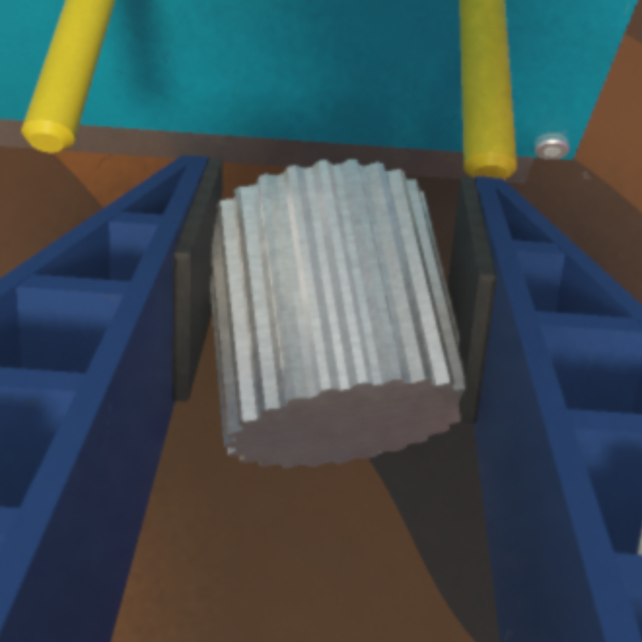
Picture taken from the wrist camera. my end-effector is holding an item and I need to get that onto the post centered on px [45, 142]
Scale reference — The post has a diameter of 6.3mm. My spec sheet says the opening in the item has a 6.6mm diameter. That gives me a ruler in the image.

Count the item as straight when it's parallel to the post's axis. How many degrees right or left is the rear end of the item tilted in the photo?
13° right.
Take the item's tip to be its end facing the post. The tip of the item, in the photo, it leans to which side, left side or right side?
left
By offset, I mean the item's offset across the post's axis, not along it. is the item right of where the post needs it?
yes
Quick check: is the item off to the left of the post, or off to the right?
It's off to the right.
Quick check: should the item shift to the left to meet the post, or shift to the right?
It should shift to the left.
